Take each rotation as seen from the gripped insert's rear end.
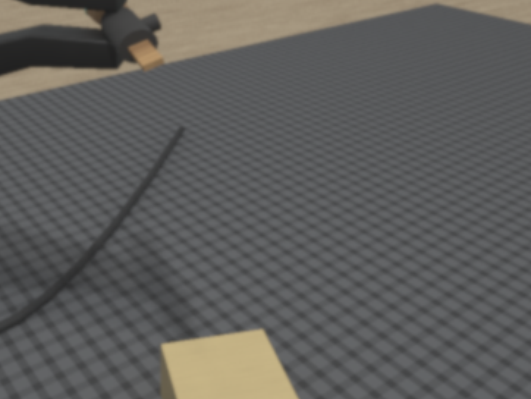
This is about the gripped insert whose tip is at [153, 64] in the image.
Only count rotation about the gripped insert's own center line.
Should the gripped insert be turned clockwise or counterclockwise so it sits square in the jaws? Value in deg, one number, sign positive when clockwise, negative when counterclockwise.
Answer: -18
